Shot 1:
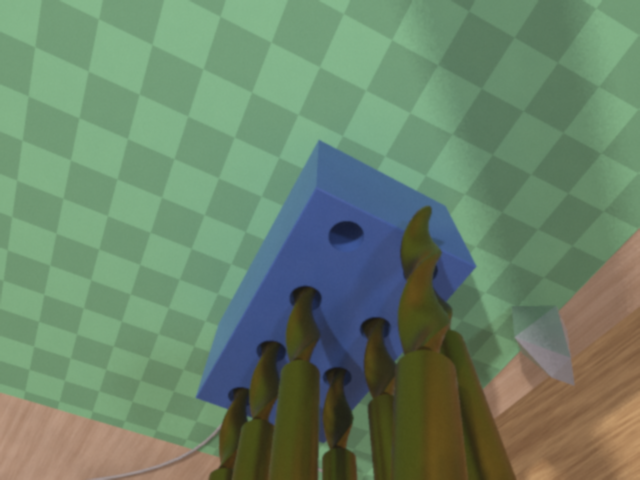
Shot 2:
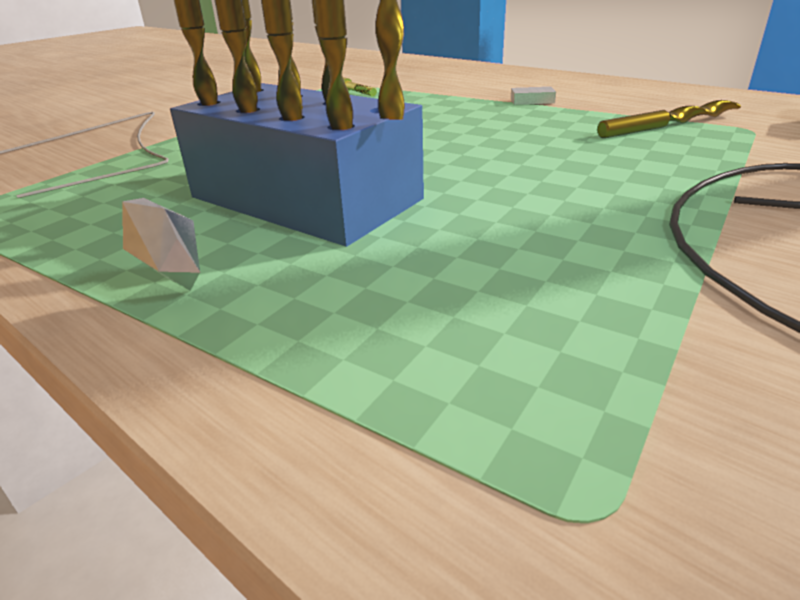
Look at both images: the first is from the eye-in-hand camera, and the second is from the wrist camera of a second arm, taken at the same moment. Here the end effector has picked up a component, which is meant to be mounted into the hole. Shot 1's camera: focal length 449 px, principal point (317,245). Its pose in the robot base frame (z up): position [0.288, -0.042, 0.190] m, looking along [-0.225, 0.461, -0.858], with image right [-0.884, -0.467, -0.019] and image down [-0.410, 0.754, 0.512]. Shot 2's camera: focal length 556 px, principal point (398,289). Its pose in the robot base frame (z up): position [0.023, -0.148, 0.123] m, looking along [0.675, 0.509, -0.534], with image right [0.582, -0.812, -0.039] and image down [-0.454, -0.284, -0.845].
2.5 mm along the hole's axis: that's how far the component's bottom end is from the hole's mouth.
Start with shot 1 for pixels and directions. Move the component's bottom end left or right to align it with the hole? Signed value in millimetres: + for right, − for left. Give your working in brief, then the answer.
Leading end at (419,219), hole at (346,236)
Gap along the axis ≈ 2.5 mm
Pushed straight in, it lands at (418,216)
Its miss has a component of 75.0 px right
Scale that way ≈ 2.9 px/mm
Offset = 75.0 / 2.9 = 25.9 mm
Answer: -25.9
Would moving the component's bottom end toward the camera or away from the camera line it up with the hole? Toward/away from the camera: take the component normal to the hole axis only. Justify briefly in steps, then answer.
Shot 1: leading end at (419,219), hole at (346,236)
Shot 2: leading end at (391,119), hole at (382,110)
Let g be the gap along the axis, d the offset away from shot 1's camera, and s the offset to the right in shot 1
s ≈ 25.9 mm
In shot 1 it looks -3.8 mm out along the axis: 0.5 g + 0.86 d - 0.14 s = -3.8
In shot 2 it looks -4.0 mm out along the axis: 0.97 g - 0.02 d - 0.25 s = -4.0
Solving: g = 2.5 mm, d = -1.7 mm
Answer: away
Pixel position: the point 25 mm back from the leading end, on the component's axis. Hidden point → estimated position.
(421,259)
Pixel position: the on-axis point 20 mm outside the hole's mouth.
(348,268)
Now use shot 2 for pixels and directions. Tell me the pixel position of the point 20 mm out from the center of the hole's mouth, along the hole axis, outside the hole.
(380,67)
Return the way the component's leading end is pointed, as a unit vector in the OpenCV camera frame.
[0.02, 0.92, 0.40]
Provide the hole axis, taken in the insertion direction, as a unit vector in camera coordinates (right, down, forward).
[0.04, 0.84, 0.53]
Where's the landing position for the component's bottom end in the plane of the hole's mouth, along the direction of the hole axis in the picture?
(391,124)
